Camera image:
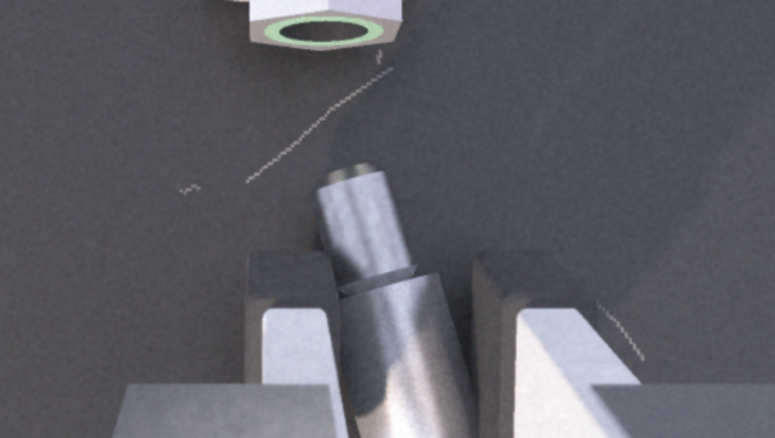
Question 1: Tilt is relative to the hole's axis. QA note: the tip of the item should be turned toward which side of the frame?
Right

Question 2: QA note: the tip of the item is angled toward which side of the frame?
Left

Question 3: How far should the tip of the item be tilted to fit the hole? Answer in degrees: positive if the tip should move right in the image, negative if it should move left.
+16°

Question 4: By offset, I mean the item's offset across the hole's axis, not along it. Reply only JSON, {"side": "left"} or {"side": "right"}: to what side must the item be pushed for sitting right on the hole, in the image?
{"side": "left"}

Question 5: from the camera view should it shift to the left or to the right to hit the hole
to the left

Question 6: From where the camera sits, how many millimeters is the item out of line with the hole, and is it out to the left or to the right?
2.4 mm, to the right

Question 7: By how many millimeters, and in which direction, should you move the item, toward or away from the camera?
3.3 mm toward the camera

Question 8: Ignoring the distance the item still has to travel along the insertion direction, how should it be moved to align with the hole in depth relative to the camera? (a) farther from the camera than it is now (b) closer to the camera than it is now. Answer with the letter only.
b
